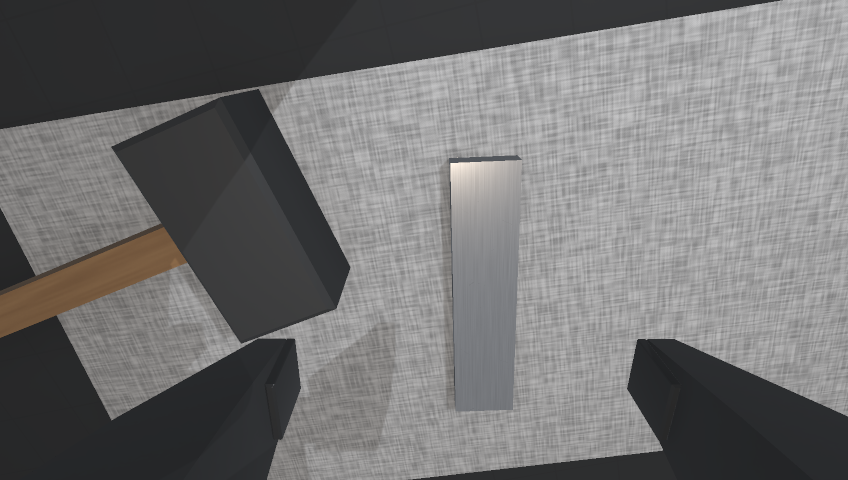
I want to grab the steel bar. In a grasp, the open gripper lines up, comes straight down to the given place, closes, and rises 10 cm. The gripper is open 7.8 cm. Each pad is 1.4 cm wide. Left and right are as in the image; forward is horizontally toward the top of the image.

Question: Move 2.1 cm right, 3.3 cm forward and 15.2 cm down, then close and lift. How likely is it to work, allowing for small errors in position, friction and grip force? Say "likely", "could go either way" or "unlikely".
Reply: unlikely

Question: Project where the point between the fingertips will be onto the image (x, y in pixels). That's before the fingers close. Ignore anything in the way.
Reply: [483, 126]

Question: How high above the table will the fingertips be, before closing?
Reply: 0.7 cm
